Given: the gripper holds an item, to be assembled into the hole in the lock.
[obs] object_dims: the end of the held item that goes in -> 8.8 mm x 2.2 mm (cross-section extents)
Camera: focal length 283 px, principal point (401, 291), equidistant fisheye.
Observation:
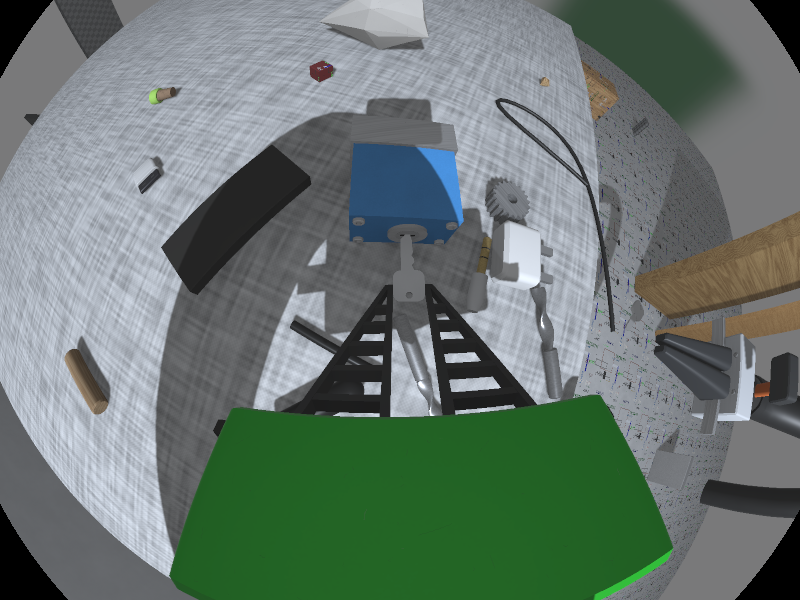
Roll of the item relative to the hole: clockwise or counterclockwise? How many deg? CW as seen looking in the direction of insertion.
Hard to tell from this view: somewhere between 19° clockwise and 13° counterclockwise. A closer look or another angle would help.
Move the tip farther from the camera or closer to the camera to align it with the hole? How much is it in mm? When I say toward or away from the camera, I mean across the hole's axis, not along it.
farther, 1.2 mm
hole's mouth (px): (407, 235)
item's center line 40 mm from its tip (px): (409, 300)
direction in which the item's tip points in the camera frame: [-0.02, -0.98, 0.18]
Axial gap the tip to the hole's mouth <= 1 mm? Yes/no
yes
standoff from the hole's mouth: 0.2 mm
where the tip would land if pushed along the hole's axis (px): (407, 234)
